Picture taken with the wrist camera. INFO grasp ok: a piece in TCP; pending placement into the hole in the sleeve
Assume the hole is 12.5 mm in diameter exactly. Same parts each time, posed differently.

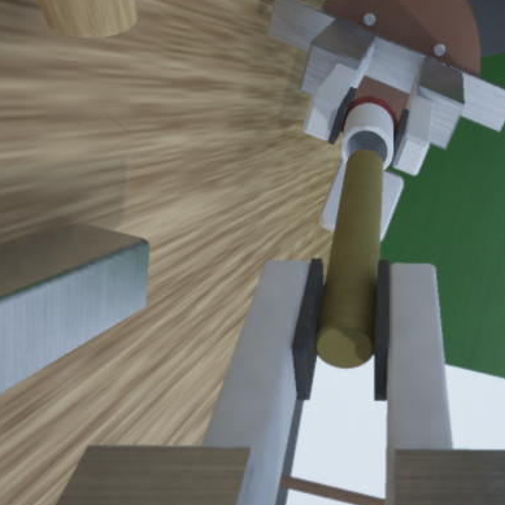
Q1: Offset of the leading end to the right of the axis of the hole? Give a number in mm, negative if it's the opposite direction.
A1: 0

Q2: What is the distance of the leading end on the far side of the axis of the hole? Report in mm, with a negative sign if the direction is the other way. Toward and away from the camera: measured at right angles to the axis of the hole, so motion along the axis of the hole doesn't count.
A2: 0

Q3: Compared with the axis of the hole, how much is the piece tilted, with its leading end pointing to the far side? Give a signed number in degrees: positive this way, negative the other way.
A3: 0

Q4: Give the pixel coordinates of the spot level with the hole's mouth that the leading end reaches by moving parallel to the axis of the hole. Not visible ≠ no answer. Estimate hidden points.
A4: [366, 151]

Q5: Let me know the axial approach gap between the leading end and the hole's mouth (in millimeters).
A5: 11

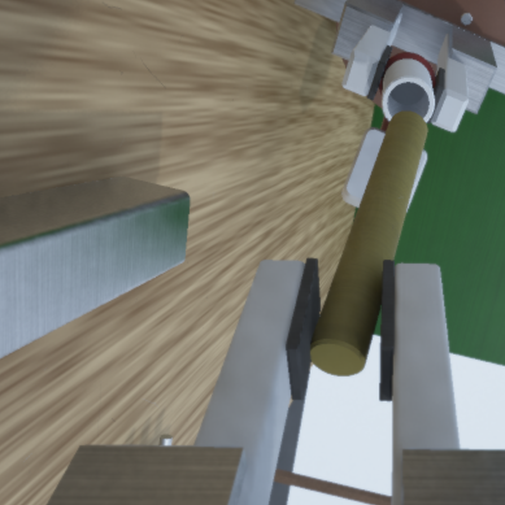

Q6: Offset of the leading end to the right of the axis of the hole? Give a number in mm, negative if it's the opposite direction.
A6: 0

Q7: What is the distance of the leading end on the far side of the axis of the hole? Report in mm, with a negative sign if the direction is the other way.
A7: 0

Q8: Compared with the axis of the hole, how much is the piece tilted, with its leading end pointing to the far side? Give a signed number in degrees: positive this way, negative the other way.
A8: -11

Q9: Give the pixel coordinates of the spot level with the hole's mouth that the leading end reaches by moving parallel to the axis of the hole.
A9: [407, 104]

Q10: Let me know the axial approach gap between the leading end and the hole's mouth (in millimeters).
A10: 20

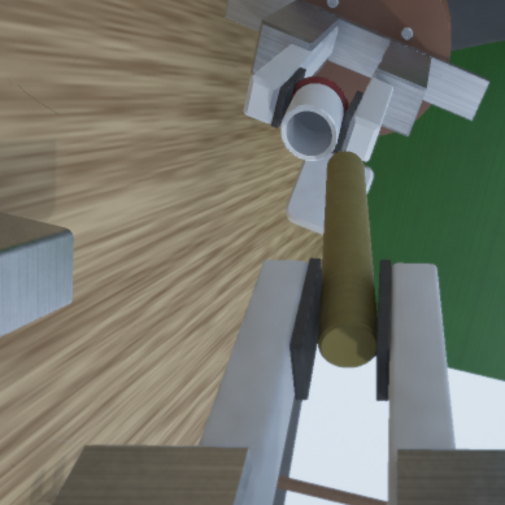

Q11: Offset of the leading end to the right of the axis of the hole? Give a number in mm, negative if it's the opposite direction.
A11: 12

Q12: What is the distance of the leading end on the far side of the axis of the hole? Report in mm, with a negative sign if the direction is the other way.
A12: 6

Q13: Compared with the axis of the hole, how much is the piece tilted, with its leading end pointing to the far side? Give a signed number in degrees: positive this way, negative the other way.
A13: 2

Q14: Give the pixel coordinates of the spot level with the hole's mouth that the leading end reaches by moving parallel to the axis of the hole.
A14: [346, 165]

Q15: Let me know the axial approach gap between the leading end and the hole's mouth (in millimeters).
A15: 2

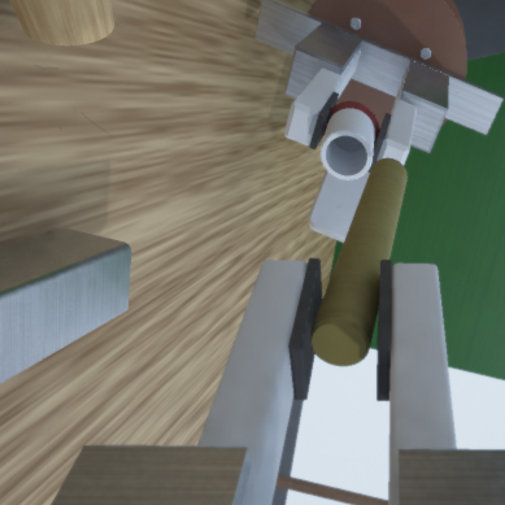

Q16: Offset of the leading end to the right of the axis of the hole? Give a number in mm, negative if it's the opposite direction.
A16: 13

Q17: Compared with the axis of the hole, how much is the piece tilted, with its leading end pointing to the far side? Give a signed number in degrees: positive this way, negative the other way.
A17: 2

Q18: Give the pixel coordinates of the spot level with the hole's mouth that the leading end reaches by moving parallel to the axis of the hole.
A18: [389, 158]

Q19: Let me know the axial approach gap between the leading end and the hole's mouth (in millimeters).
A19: 12

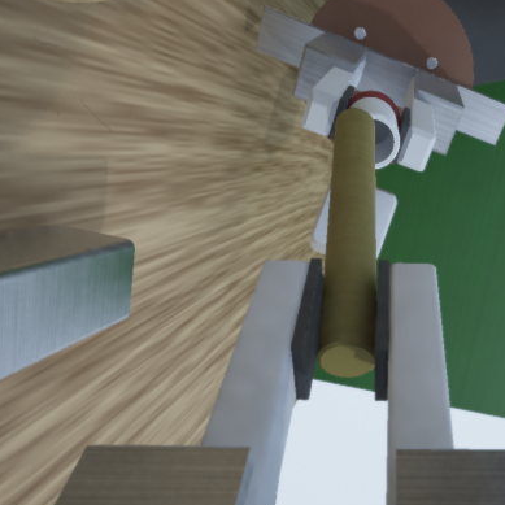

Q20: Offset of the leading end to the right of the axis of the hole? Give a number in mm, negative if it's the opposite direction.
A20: -4

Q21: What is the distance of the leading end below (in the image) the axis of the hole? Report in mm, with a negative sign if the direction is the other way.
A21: -6

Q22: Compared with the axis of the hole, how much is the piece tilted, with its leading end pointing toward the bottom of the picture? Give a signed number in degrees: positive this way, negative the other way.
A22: -16

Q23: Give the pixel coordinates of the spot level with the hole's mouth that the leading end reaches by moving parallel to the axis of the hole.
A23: [355, 121]

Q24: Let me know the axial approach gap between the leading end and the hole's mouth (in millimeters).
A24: 4
